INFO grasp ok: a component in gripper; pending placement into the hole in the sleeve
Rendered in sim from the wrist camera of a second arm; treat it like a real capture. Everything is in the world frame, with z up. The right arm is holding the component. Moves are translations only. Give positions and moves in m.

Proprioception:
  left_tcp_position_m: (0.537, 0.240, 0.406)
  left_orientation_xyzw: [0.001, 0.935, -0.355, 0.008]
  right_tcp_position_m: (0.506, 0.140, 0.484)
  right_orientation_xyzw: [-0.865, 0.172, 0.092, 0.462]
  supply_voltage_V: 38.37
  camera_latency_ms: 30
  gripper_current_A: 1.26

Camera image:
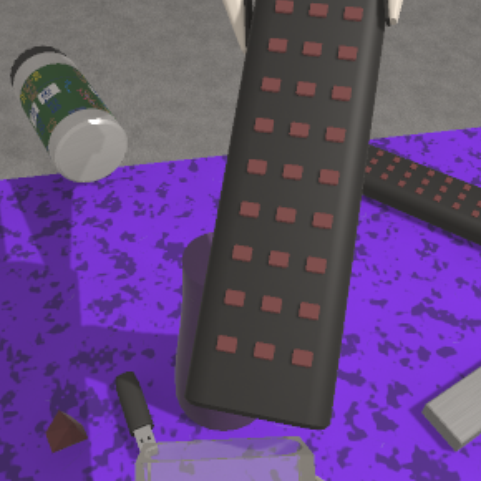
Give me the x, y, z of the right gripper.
(0.506, 0.140, 0.484)
